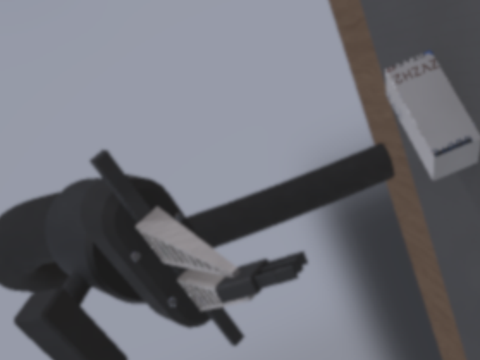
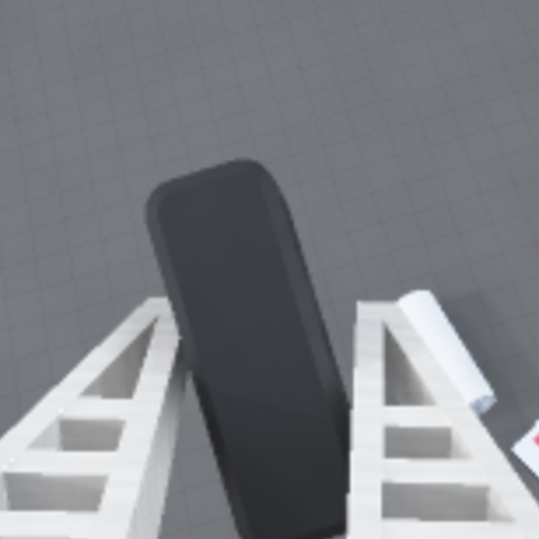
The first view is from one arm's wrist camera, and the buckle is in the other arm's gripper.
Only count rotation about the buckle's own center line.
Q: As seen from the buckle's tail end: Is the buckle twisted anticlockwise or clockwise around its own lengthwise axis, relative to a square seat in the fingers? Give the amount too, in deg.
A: 19° anticlockwise

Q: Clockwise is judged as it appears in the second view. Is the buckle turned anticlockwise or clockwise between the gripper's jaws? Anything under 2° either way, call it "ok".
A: Anticlockwise

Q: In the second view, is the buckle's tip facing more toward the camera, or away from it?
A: Away

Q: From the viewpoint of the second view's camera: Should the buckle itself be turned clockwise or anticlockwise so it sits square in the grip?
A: Clockwise
